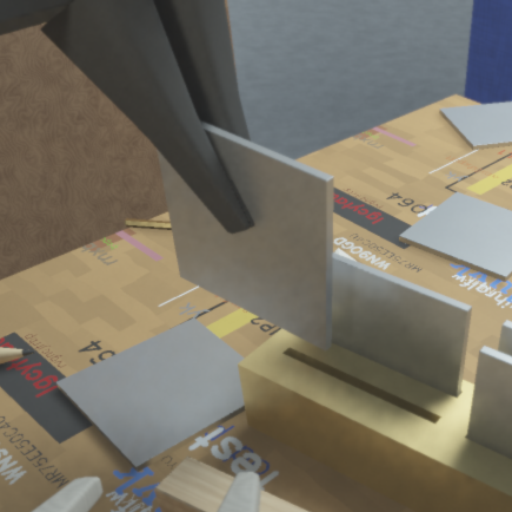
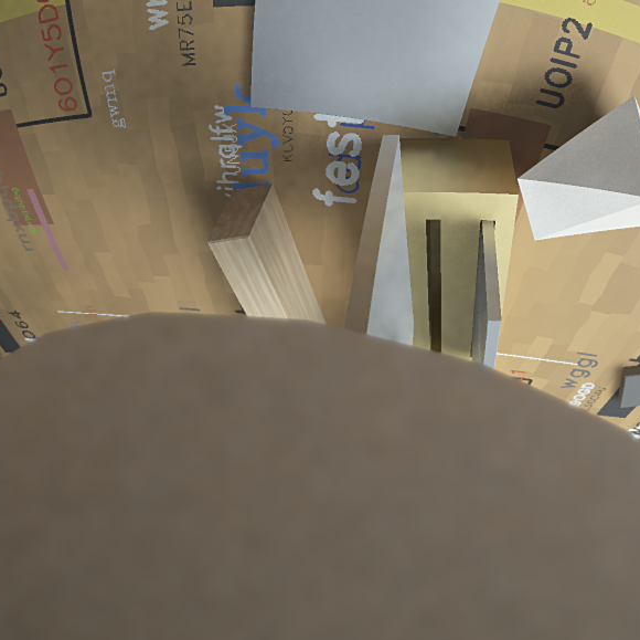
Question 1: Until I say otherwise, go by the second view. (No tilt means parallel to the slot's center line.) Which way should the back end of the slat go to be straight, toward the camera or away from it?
Toward the camera, by 4°.

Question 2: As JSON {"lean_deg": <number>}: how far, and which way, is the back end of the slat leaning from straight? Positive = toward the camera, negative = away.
{"lean_deg": -4}

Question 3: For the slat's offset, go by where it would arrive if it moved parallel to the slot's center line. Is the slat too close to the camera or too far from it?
Too close

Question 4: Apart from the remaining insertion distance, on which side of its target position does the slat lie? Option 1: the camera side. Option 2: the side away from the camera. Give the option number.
1

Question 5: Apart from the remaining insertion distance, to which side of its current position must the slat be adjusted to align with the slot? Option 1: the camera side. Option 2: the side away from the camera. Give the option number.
2

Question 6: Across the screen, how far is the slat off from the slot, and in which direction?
11 mm to the left

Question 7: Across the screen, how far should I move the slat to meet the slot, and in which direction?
11 mm to the right
